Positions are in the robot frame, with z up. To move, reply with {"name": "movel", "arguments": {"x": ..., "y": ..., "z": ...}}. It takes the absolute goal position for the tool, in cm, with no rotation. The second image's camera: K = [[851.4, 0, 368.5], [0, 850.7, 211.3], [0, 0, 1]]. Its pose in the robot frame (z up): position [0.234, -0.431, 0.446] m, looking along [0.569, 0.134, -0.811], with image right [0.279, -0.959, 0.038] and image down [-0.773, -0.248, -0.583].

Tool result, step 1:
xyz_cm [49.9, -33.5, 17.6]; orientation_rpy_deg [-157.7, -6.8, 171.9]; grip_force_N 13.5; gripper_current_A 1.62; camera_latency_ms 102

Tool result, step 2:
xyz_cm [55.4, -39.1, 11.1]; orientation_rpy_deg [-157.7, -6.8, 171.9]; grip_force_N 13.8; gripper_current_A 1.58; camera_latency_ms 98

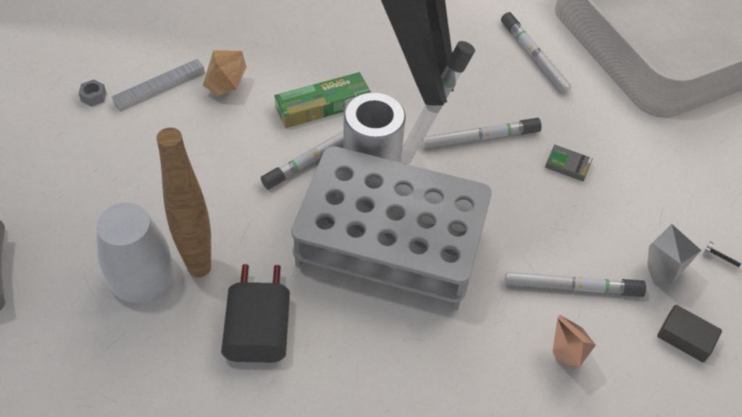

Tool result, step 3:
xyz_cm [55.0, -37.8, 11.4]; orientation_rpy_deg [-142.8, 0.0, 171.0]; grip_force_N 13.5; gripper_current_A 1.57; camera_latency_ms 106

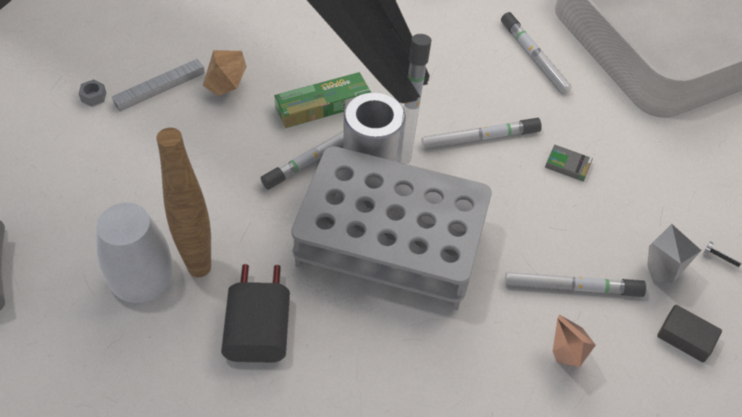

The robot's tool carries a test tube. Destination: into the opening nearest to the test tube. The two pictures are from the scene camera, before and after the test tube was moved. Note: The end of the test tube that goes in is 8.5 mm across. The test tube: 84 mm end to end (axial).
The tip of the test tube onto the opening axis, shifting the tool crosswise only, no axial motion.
{"name": "movel", "arguments": {"x": 55.1, "y": -38.0, "z": 11.4}}

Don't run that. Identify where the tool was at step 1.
[49.9, -33.5, 17.6]

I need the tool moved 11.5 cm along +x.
{"name": "movel", "arguments": {"x": 66.5, "y": -37.8, "z": 11.4}}
